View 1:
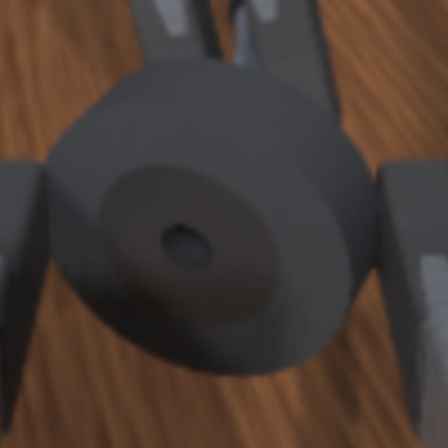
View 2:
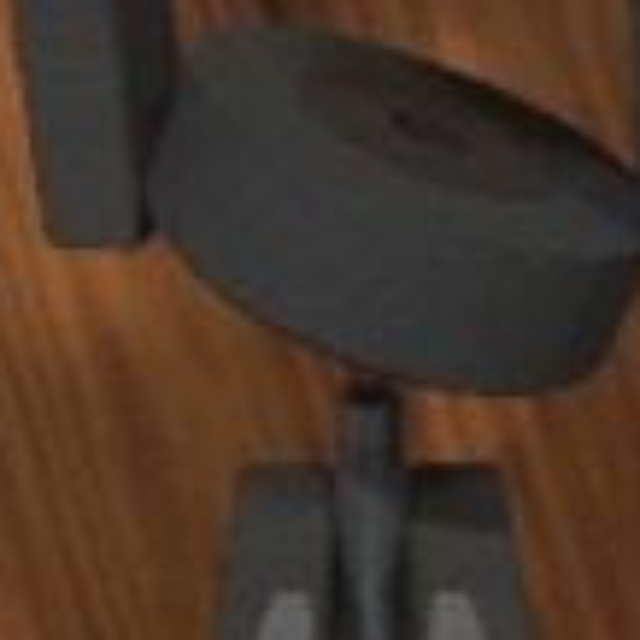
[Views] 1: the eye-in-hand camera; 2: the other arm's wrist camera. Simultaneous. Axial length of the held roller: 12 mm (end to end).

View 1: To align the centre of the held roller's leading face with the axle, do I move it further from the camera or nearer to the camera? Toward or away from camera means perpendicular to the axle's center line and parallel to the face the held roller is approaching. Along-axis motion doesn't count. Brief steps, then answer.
View 1: leading end at [229, 194], axle at [244, 170]
View 2: leading end at [377, 267], axle at [371, 376]
Let g be the gap along the axis, d the offset away from view 1's camera, and s the offset to the right in view 1
s ≈ -1.6 mm
In view 1 it looks 3.1 mm out along the axis: 0.56 g + 0.83 d + 0.01 s = 3.1
In view 2 it looks 8.9 mm out along the axis: 0.92 g + 0.37 d + 0.1 s = 8.9
Solving: g = 11.4 mm, d = -4.0 mm
=> Further
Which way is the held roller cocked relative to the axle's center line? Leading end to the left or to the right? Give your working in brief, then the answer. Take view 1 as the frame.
Leading end at [229, 194]
10 mm back along its center line: [195, 237]
If it were straight, that would be at [225, 242]
The difference has a component of 30.4 px to the left
At about 8.68 px/mm, that's 30.4 / 8.68 = 3.5 mm
Its tail end leans asin(3.5 / 10) = 20° that way, so its leading end points to the right
=> Right
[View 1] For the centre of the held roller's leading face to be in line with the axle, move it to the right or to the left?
Right
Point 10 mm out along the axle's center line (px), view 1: [241, 214]
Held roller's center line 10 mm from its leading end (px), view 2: [420, 158]
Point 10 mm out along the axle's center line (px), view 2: [371, 266]
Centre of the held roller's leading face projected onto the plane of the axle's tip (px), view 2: [377, 396]
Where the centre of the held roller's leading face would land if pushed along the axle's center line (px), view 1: [234, 145]
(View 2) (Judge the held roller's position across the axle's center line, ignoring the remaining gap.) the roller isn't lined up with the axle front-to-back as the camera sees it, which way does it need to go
back, away from the camera
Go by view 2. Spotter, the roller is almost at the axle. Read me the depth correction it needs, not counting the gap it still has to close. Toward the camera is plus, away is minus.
-4.2 mm
